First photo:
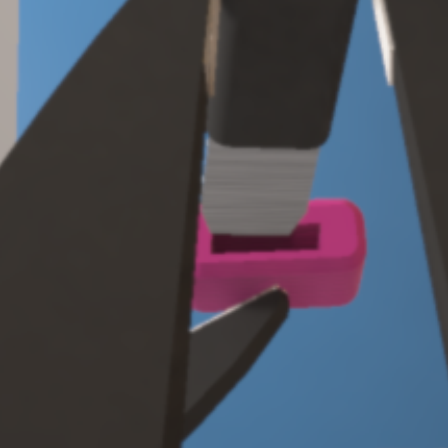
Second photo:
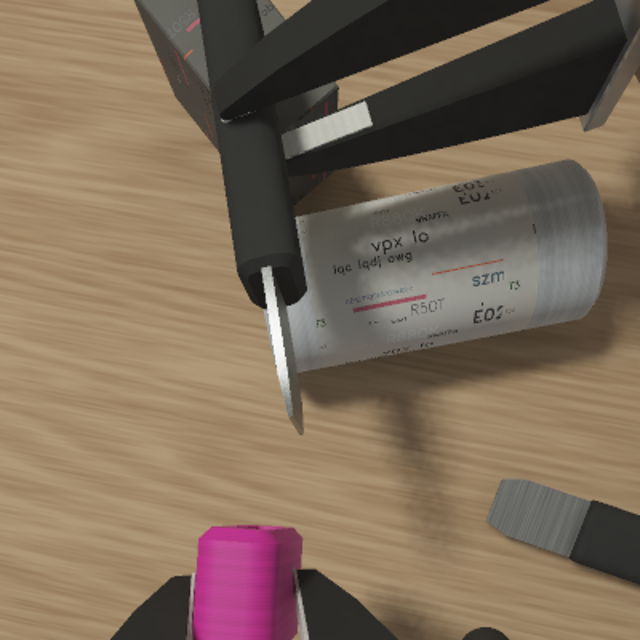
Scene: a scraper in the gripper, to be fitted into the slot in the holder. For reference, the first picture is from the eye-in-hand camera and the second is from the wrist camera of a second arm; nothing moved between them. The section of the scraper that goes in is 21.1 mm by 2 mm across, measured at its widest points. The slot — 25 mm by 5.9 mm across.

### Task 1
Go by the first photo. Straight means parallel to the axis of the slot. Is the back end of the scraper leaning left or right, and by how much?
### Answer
Right, 6°
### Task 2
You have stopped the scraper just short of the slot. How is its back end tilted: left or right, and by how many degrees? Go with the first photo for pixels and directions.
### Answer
Right, 6°
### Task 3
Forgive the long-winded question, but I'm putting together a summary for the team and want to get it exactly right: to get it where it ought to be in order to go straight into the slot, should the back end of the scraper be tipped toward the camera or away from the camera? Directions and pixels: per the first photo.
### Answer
Toward
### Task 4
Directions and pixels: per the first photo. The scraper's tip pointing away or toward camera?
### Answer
toward
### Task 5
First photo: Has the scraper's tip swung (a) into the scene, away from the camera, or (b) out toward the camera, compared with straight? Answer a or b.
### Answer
b
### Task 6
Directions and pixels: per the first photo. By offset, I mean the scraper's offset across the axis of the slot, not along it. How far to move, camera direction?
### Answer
7.1 mm away from the camera.
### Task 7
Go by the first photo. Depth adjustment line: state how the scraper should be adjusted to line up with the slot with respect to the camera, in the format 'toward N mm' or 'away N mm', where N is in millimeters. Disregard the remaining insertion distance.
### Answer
away 7.1 mm
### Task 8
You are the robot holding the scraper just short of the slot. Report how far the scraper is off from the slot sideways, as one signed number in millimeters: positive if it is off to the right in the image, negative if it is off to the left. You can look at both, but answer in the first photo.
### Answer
-3.5 mm
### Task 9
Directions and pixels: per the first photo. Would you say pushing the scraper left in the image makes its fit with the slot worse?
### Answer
Yes
